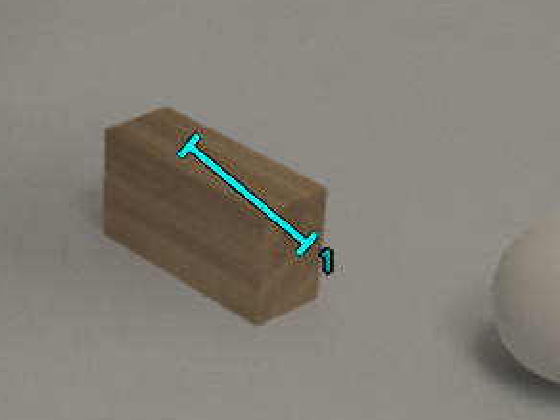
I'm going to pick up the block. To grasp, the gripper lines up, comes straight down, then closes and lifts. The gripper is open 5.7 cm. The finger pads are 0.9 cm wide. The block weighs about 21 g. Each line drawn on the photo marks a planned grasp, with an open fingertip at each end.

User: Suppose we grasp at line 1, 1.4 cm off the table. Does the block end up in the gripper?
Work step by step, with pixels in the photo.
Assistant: Open fingertips: (189, 146) and (306, 243)
Way in: a finger hits the block at (318, 185).
Answer: No.
